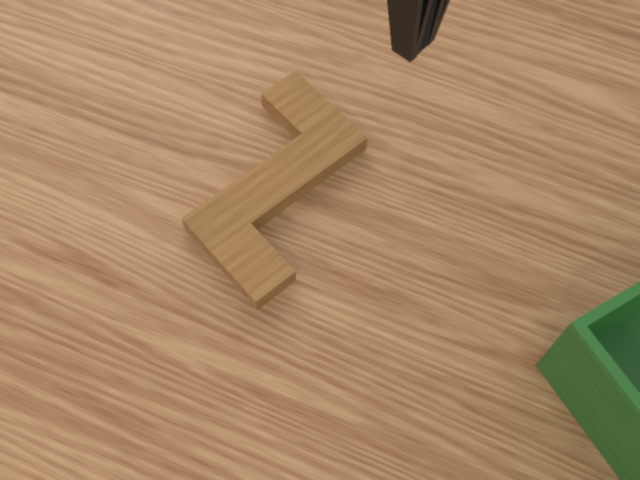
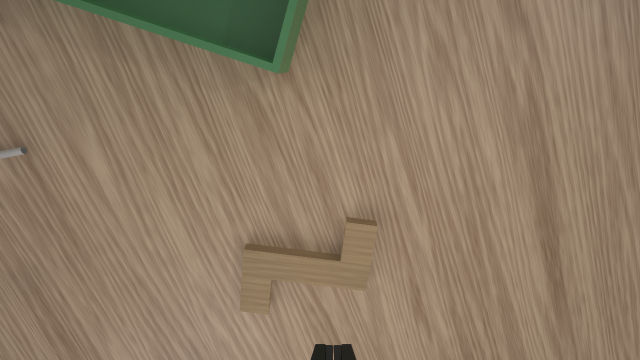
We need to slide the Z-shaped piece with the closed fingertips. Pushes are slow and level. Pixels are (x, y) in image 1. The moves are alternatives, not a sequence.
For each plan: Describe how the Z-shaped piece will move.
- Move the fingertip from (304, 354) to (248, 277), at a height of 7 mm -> It slides, and turns clockwise by about 10° (seen from above).
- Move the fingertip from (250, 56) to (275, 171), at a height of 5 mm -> It slides along with almost no turn.
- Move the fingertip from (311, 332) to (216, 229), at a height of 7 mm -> It slides, and turns clockwise by about 25° (seen from above).
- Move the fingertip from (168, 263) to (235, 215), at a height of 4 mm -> It slides along with almost no turn.
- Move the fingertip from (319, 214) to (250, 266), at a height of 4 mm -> It slides, and turns clockwise by about 10° (seen from above).
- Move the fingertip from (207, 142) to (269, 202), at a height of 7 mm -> It slides, and turns counterclockwise by about 15° (seen from above).
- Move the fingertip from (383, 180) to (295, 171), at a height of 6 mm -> It slides, and turns counterclockwise by about 15° (seen from above).
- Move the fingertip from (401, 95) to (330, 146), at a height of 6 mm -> It slides along with almost no turn.
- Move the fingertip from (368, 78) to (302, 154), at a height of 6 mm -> It slides along with almost no turn.
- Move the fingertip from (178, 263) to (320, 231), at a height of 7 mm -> It slides, and turns counterclockwise by about 30° (seen from above).
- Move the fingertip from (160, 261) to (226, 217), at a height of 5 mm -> It slides along with almost no turn.
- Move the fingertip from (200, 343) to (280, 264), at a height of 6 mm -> It slides, and turns counterclockwise by about 10° (seen from above).
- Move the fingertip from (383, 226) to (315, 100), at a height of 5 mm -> It slides, and turns counterclockwise by about 30° (seen from above).
